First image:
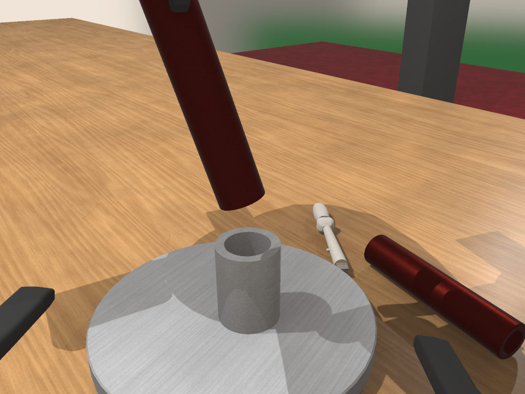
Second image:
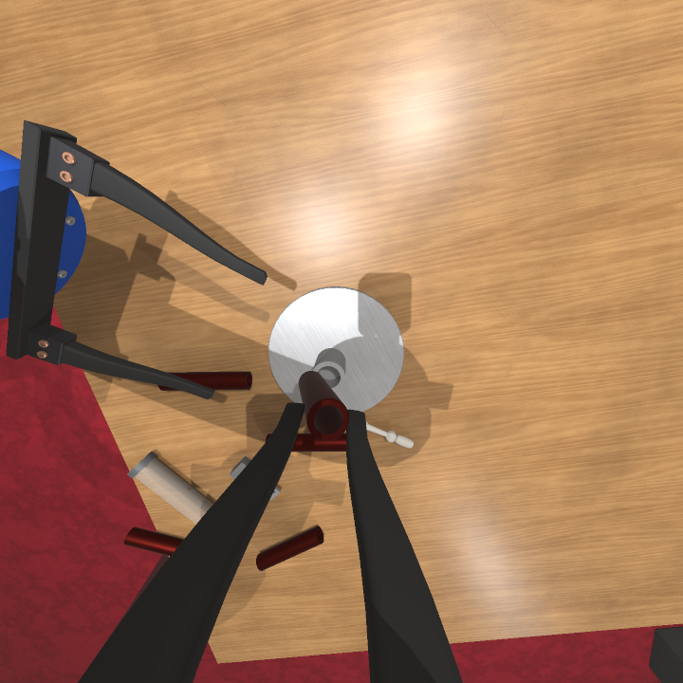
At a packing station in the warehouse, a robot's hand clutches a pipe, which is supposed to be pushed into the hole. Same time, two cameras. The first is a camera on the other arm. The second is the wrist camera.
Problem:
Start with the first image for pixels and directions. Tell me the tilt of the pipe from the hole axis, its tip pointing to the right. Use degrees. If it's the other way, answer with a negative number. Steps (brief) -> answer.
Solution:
Tip at [242, 199]
50 mm back along its center line: [185, 45]
If it were straight, that would be at [238, 37]
The difference has a component of 53.9 px to the left
At about 3.54 px/mm, that's 53.9 / 3.54 = 15.2 mm
Its back end leans asin(15.2 / 50) = 18° that way, so its tip points to the right
So: 18
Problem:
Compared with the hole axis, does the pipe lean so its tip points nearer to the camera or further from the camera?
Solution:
nearer
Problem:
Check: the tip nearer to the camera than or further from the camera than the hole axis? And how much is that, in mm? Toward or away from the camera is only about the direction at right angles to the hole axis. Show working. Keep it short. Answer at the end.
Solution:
The first image: tip at [242, 199], hole at [247, 243]
The second image: tip at [311, 383], hole at [328, 377]
Let g be the gap along the axis, d the offset away from the first image's camera, and s the offset to the right in the first image
s ≈ -1.5 mm
In the first image it looks 14.3 mm out along the axis: 0.86 g + 0.52 d = 14.3
In the second image it looks -9.9 mm across the axis (right is positive): 0.97 d - 0.26 s = -9.9
Solving: g = 23.0 mm, d = -10.6 mm
So: 10.6 mm nearer
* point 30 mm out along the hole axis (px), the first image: [246, 166]
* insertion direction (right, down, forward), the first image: [0.01, 0.90, 0.43]
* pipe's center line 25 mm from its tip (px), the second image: [315, 391]
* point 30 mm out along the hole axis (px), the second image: [324, 397]
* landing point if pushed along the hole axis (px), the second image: [315, 369]
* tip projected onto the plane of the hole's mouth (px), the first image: [243, 259]
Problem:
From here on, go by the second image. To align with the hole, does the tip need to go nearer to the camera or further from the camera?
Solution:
further
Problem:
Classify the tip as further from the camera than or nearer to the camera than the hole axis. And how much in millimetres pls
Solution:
3.6 mm nearer
